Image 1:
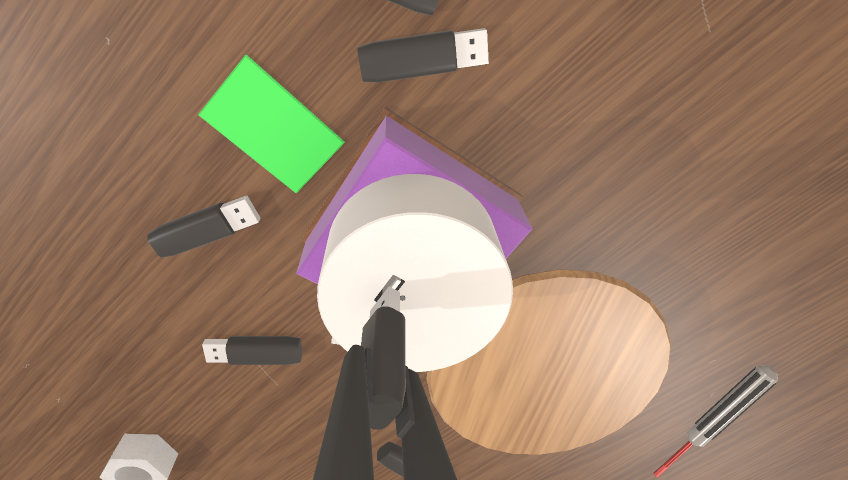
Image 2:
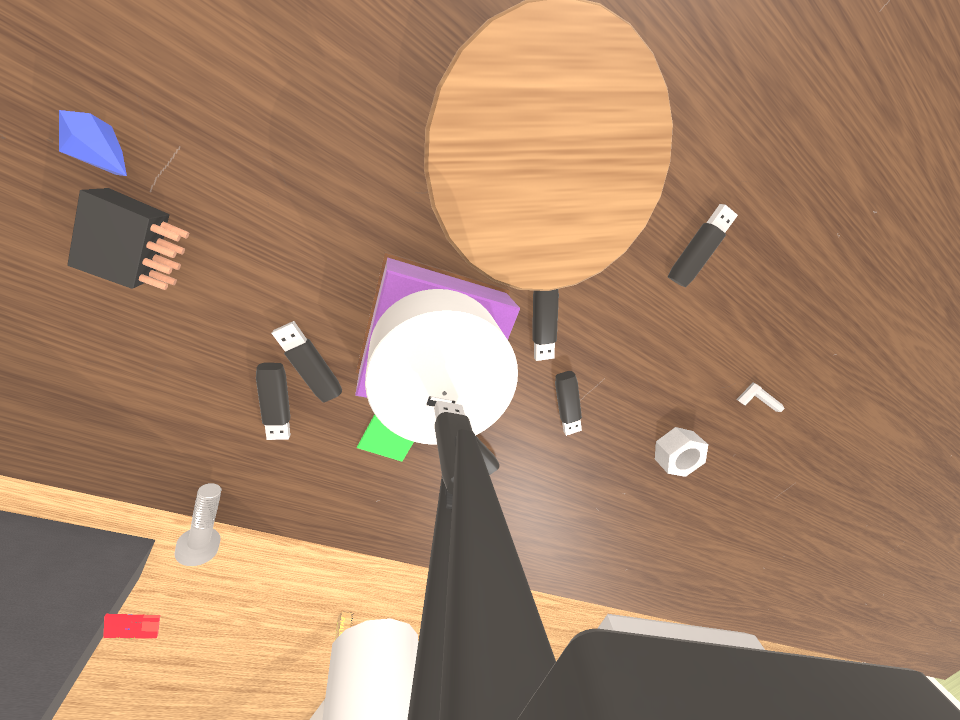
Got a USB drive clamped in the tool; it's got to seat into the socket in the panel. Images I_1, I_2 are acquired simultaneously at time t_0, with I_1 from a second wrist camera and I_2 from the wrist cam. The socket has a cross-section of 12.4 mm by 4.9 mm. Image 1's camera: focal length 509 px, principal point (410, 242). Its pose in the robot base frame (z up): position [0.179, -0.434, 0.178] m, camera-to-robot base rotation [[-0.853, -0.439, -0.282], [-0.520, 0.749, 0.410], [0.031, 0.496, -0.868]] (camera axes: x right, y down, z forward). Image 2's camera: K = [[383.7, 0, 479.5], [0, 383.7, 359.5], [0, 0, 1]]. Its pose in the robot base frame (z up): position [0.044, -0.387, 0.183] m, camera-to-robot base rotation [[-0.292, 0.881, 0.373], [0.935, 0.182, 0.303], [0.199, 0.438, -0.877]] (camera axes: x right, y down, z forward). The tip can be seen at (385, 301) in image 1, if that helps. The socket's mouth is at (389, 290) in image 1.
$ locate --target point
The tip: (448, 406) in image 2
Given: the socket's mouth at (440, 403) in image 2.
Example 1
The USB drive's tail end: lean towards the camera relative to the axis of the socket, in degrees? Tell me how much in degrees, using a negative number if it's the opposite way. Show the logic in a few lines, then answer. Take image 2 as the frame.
Tip at (448, 406)
10 mm back along its center line: (451, 419)
If it were straight, that would be at (451, 419)
The difference has a component of 0.4 px farther from the camera
At about 1.95 px/mm, that's 0.4 / 1.95 = 0.2 mm
Its tail end leans asin(0.2 / 10) = 1° that way, so its tip points closer to the camera
=> -1
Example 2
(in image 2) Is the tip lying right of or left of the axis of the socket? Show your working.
Tip at (448, 406), socket at (440, 403)
Gap along the axis ≈ 2.2 mm
Pushed straight in, it lands at (447, 403)
Its miss has a component of 6.4 px right
Scale that way ≈ 2.26 px/mm
Offset = 6.4 / 2.26 = 2.8 mm
=> right
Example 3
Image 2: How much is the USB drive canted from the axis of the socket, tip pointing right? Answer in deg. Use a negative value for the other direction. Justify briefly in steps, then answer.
Tip at (448, 406)
10 mm back along its center line: (451, 419)
If it were straight, that would be at (451, 419)
The difference has a component of 0.1 px left
At about 2.4 px/mm, that's 0.1 / 2.4 = 0.0 mm
Its tail end leans asin(0.0 / 10) = 0° that way
=> 0
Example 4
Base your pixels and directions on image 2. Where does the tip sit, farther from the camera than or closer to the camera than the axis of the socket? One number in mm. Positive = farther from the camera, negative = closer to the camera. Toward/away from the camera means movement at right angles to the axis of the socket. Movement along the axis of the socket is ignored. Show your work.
Image 2: tip at (448, 406), socket at (440, 403)
Image 1: tip at (385, 301), socket at (389, 290)
Let g be the gap along the axis, d the offset away from image 2's camera, and s the offset to the right in image 2
s ≈ 2.8 mm
In image 2 it looks 2.2 mm out along the axis: 0.54 g + 0.84 d - 0.01 s = 2.2
In image 1 it looks -1.4 mm across the axis (right is positive): -1.0 d - 0.08 s = -1.4
Solving: g = 2.3 mm, d = 1.2 mm
=> 1.2
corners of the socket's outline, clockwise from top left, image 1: (393, 274), (405, 281), (385, 306), (373, 300)
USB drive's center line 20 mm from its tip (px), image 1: (382, 340)
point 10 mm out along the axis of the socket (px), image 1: (389, 309)
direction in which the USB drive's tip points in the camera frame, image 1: [-0.01, -0.49, 0.87]
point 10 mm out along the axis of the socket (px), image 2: (443, 415)
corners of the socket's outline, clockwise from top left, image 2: (429, 395), (455, 401), (452, 410), (425, 405)
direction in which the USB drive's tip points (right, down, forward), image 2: [-0.20, -0.45, 0.87]
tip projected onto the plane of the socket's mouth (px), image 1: (385, 297)
